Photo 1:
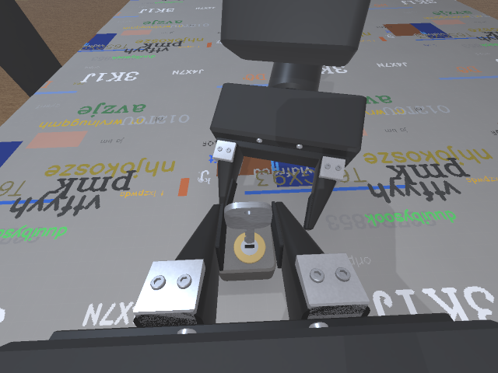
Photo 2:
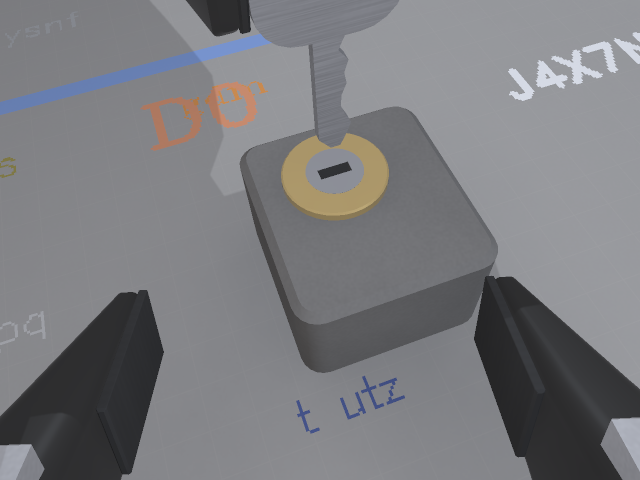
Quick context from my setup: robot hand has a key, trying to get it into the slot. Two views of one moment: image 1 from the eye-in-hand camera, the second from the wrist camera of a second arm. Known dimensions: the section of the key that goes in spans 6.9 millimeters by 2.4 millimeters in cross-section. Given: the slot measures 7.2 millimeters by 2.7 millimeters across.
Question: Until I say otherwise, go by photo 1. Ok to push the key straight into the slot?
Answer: Yes. It's lined up and straight, so push it straight in.
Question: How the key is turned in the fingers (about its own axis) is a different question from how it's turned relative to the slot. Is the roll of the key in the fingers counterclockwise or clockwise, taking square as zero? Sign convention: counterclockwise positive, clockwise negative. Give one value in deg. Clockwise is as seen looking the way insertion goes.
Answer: 0
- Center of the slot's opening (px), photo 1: (249, 246)
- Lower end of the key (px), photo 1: (249, 242)
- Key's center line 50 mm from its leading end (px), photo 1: (247, 206)
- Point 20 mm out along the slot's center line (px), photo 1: (249, 236)
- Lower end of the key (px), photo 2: (333, 142)
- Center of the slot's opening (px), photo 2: (334, 170)
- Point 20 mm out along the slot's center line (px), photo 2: (332, 101)
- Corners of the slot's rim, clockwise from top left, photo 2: (317, 170), (347, 161), (352, 170), (321, 179)
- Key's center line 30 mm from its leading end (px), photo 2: (328, 12)
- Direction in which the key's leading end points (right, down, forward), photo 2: [0.05, 0.55, 0.84]
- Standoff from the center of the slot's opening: 9.0 mm
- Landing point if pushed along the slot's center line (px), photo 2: (334, 170)
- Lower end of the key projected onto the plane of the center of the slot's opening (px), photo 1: (249, 246)
